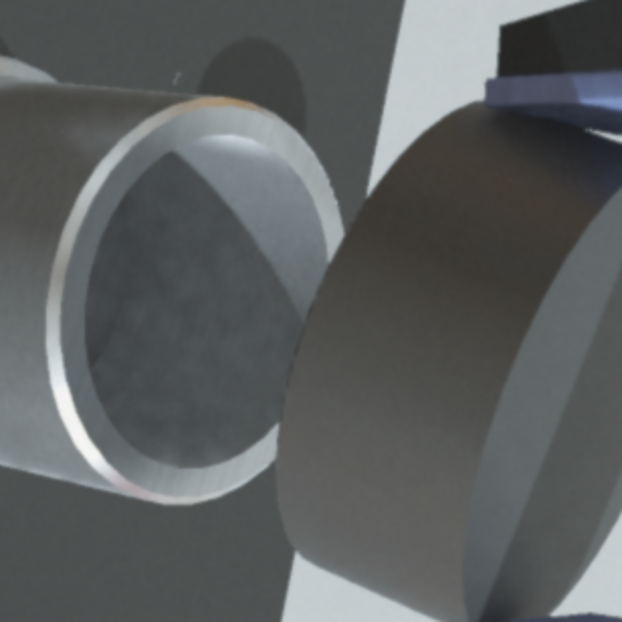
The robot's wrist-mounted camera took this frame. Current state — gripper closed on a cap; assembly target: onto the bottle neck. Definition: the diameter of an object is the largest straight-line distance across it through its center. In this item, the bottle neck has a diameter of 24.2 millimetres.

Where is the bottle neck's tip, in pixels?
(215, 302)
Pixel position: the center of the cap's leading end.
(419, 333)
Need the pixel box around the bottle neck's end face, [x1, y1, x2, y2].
[60, 106, 346, 496]
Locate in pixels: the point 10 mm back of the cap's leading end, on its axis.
(574, 395)
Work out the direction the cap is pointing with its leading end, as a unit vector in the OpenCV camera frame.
[-0.90, -0.32, 0.31]
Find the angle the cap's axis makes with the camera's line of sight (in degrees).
66°
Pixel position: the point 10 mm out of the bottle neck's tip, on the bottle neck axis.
(344, 323)
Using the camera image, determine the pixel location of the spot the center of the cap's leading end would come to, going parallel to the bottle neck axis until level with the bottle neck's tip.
(247, 305)
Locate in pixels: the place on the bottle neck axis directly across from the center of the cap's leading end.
(389, 330)
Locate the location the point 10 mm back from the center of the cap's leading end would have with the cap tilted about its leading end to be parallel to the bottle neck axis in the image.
(563, 356)
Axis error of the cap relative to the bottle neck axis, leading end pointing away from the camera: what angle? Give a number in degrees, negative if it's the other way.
-14
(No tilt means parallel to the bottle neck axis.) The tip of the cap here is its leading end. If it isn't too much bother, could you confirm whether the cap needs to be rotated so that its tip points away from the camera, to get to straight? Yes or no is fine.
Yes
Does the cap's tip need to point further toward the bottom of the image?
Yes
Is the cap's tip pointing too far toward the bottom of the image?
No
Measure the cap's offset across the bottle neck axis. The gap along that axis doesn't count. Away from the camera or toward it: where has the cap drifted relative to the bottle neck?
Away from it
